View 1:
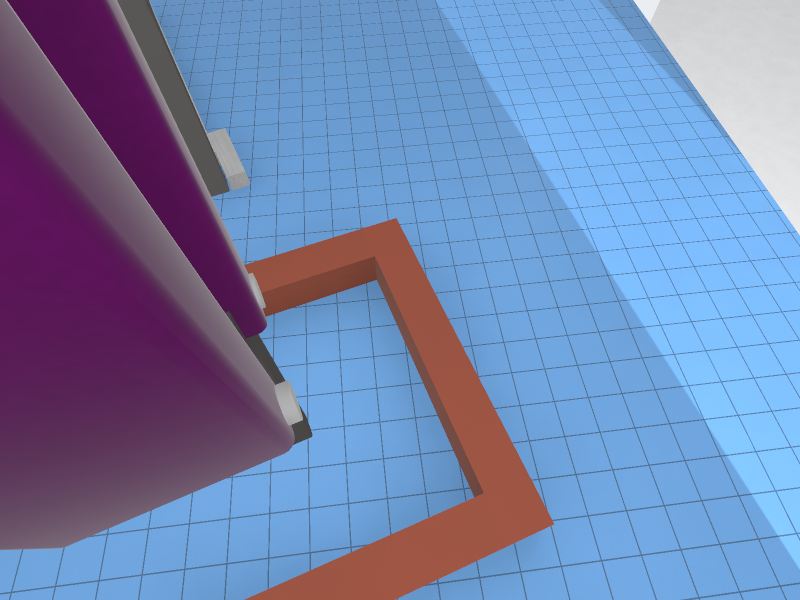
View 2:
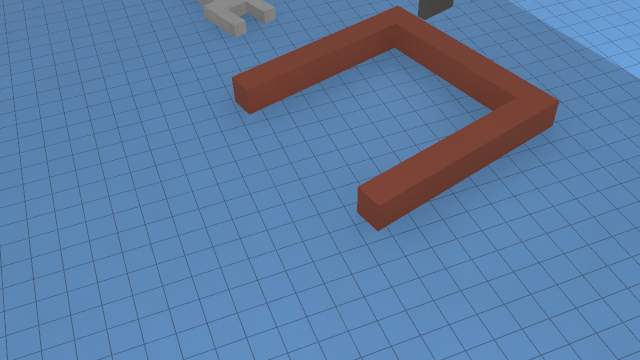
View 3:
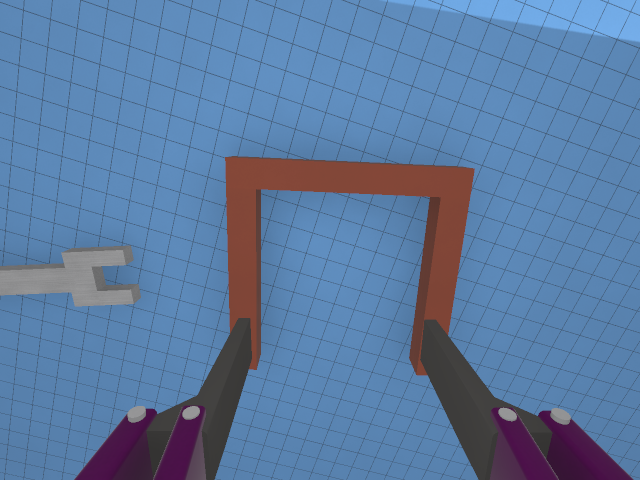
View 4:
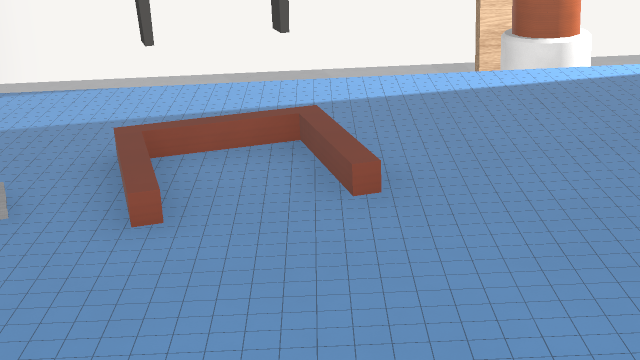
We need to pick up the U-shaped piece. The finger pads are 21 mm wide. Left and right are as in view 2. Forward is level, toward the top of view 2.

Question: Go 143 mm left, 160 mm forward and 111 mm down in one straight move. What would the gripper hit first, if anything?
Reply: The wrench
